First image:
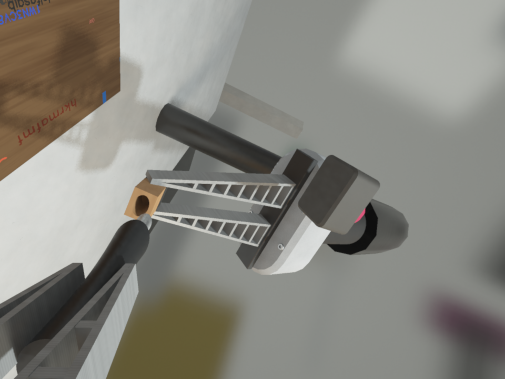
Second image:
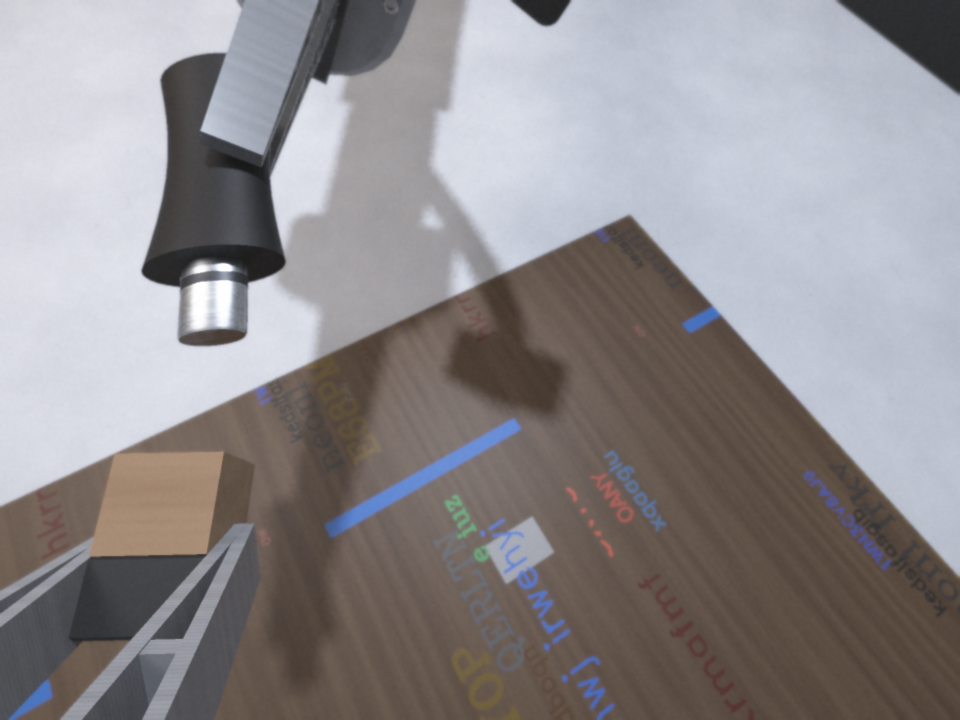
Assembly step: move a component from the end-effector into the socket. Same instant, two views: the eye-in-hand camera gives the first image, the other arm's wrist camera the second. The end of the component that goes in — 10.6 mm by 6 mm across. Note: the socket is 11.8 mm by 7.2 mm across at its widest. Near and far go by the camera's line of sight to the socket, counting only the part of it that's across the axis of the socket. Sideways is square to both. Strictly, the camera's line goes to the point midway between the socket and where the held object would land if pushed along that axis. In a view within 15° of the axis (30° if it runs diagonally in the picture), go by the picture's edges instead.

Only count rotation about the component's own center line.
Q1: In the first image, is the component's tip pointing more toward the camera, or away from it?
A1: away

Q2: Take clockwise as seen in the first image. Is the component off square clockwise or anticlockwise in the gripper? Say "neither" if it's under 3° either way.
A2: clockwise
